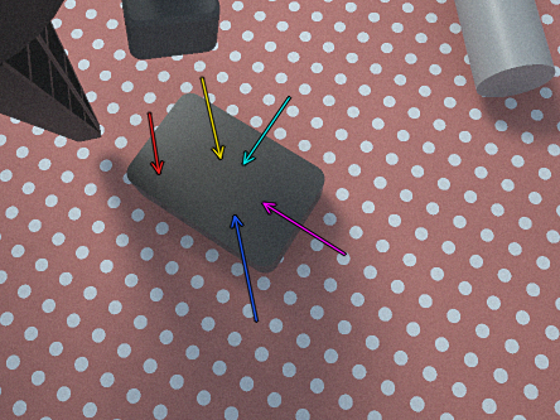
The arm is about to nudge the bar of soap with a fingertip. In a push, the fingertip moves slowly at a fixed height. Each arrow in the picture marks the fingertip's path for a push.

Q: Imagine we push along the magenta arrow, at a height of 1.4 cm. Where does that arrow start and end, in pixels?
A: From (344, 254) to (263, 203)

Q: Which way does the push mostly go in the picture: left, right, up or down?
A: left

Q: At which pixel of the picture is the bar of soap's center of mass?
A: (227, 182)

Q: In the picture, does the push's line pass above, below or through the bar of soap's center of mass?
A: Through it

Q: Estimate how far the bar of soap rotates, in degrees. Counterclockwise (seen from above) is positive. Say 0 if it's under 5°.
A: 0
